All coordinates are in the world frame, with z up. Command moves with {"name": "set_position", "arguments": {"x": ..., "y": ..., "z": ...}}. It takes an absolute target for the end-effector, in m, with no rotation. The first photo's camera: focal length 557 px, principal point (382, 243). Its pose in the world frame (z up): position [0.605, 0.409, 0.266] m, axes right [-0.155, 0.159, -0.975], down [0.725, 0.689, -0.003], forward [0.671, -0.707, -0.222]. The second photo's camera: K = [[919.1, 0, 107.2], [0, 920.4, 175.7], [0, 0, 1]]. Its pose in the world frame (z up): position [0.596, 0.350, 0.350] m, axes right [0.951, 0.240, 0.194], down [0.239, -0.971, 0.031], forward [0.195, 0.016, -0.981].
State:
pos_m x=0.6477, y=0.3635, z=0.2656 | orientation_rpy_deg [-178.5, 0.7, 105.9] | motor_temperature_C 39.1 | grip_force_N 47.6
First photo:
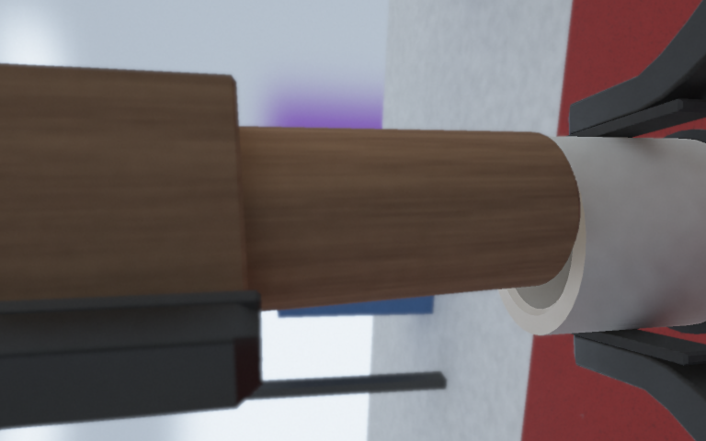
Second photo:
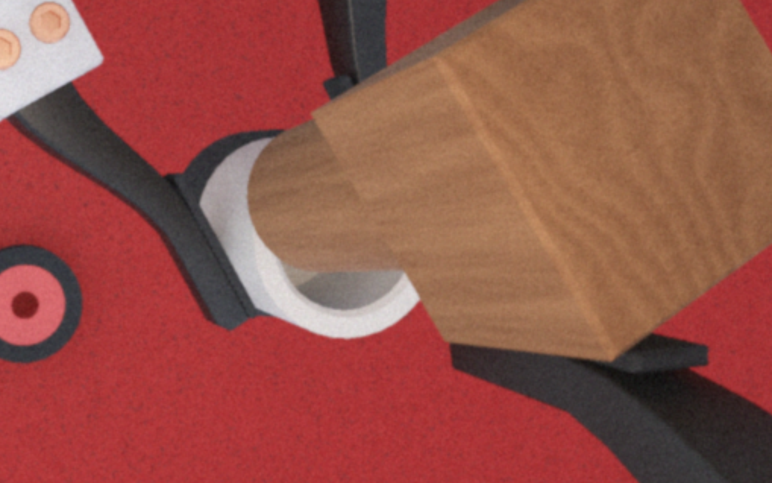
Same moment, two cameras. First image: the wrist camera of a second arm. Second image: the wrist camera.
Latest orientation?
[-178.5, 0.7, 105.9]
